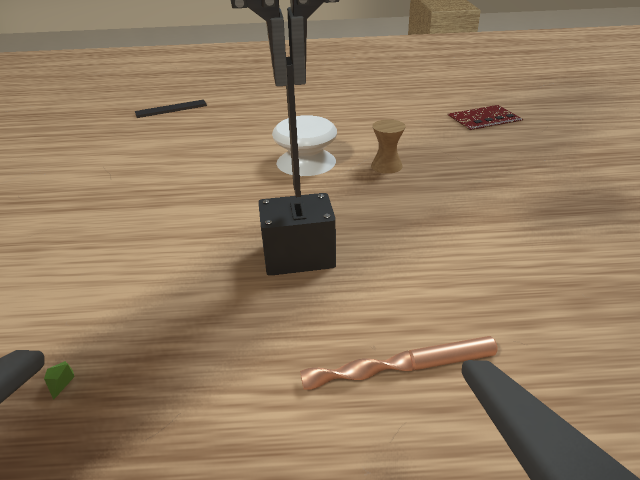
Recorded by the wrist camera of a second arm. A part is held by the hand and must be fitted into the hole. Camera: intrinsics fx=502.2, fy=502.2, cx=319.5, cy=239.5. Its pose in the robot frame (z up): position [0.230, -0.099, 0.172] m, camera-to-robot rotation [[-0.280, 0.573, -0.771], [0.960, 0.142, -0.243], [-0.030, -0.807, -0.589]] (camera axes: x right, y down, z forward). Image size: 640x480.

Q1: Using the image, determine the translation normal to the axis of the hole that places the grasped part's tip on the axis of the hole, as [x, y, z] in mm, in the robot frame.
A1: [-5.0, -1.9, 0.0]

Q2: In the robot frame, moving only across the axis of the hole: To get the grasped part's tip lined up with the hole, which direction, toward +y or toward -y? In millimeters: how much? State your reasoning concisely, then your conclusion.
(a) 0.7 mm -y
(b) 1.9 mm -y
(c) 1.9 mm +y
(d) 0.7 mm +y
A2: Move to the right ≈ -0.1 mm, along [-0.35, 0.94, 0.00]
Move away from the viewer ≈ 5.3 mm, along [-0.94, -0.35, 0.00]
y: -0.1 × 0.94 + 5.3 × -0.35 = -1.9 mm
So: b

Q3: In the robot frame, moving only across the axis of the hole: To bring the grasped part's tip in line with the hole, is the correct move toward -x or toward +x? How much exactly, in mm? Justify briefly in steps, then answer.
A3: Move to the right ≈ -0.1 mm, along [-0.35, 0.94, 0.00]
Move away from the viewer ≈ 5.3 mm, along [-0.94, -0.35, 0.00]
x: -0.1 × -0.35 + 5.3 × -0.94 = -4.9 mm
So: -x, 4.9 mm

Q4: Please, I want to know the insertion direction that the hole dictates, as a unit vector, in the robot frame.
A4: [0.00, 0.00, -1.00]

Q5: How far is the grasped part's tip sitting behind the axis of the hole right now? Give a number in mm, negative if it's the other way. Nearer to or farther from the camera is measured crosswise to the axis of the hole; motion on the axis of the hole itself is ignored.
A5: -5.3

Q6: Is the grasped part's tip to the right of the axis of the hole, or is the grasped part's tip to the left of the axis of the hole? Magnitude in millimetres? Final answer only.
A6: right, 0.1 mm

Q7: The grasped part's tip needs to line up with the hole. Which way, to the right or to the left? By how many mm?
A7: left, 0.1 mm

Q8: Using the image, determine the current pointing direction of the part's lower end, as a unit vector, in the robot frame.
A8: [0.00, 0.00, -1.00]
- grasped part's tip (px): (297, 191)
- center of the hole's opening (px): (298, 209)
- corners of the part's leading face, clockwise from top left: (293, 185), (298, 184), (301, 196), (295, 197)
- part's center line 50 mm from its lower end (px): (292, 119)
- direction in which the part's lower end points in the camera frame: [0.03, 0.81, 0.59]
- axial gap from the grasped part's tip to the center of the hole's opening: 17.9 mm
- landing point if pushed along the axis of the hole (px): (298, 213)
